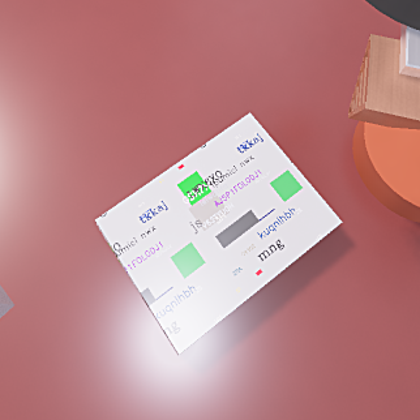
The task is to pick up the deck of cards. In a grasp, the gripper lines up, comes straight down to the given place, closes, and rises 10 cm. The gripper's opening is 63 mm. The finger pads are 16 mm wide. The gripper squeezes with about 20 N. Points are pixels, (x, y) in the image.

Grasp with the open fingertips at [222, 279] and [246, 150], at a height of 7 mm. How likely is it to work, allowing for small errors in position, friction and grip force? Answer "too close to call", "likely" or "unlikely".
unlikely
